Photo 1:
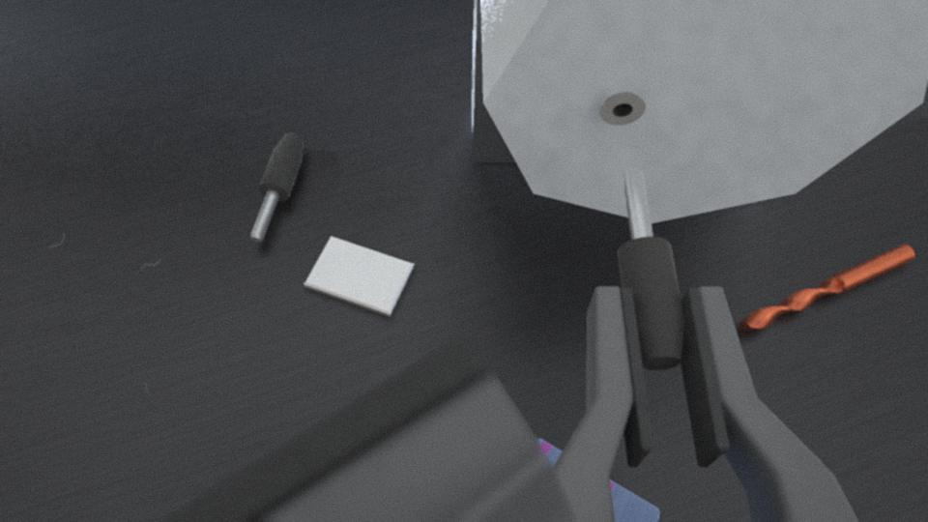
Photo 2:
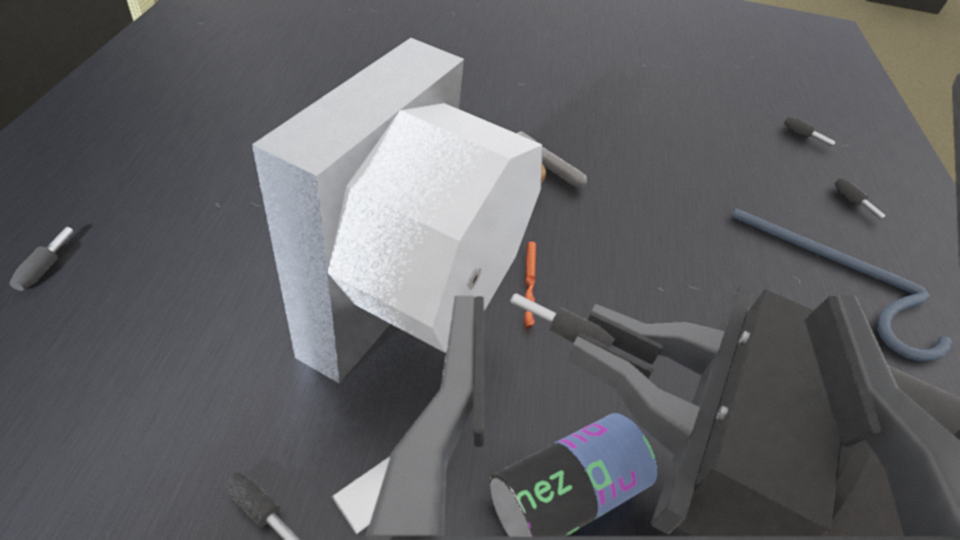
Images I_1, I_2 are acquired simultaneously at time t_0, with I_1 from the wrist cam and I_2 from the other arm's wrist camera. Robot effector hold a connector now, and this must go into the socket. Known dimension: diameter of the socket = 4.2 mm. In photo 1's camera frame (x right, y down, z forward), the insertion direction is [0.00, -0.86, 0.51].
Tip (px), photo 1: (632, 172)
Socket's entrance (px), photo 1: (622, 110)
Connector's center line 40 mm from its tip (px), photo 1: (661, 361)
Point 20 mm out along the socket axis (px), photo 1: (634, 187)
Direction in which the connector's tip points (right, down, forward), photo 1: [0.00, -0.86, 0.51]
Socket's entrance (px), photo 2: (475, 279)
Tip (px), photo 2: (512, 297)
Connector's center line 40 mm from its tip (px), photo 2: (609, 346)
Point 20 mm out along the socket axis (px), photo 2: (521, 302)
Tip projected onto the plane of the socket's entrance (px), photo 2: (475, 279)
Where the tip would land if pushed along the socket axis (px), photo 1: (622, 110)
